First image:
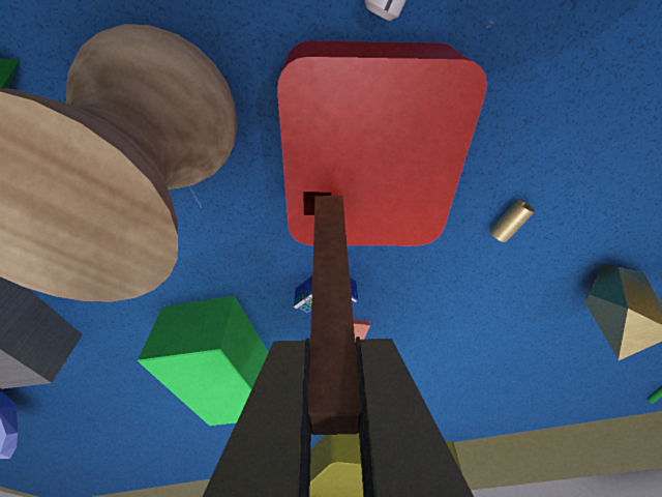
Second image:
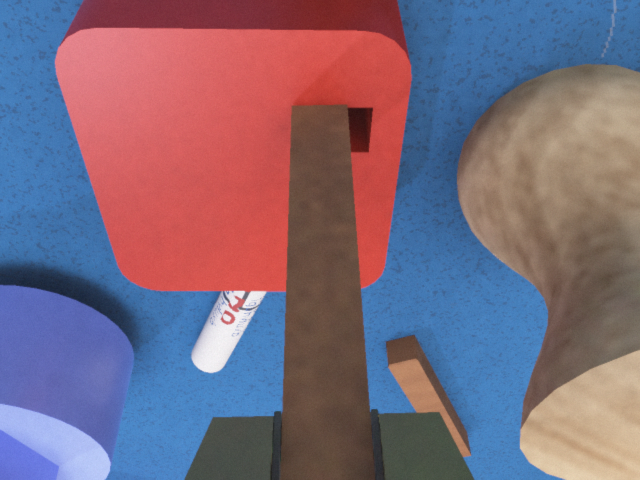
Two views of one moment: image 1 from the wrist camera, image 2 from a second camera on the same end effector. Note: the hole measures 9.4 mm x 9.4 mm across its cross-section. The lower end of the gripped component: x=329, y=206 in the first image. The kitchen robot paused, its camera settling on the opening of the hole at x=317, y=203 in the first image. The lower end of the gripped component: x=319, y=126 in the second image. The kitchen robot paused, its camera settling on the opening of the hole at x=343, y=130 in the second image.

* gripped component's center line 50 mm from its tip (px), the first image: x=332, y=331
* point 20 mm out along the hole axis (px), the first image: x=316, y=241
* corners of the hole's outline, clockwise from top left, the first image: x=302, y=191, x=331, y=191, x=331, y=215, x=303, y=215
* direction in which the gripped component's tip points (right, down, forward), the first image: [-0.02, -0.66, 0.75]
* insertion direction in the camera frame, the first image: [-0.02, -0.66, 0.75]
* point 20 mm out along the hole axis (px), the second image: x=348, y=211
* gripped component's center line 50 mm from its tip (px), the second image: x=325, y=388
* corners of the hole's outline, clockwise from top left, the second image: x=316, y=107, x=373, y=107, x=368, y=152, x=315, y=152
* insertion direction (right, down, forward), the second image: [-0.01, -0.73, 0.69]
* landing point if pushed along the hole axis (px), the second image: x=319, y=125
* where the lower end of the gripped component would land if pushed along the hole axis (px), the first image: x=329, y=206

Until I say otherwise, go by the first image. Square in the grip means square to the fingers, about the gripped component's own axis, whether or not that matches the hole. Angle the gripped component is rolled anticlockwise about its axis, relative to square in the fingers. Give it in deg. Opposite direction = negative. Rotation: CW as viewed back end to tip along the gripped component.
0

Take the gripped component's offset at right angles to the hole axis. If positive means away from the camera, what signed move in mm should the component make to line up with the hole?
-1.0 mm

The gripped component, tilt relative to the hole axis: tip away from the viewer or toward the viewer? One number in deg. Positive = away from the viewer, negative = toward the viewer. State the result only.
0

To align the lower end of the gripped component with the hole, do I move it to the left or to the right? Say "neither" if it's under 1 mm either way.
left

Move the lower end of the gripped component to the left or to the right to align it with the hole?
left

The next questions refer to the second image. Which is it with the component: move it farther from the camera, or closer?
Move it farther from the camera, 1.2 mm.

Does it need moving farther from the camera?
Yes.
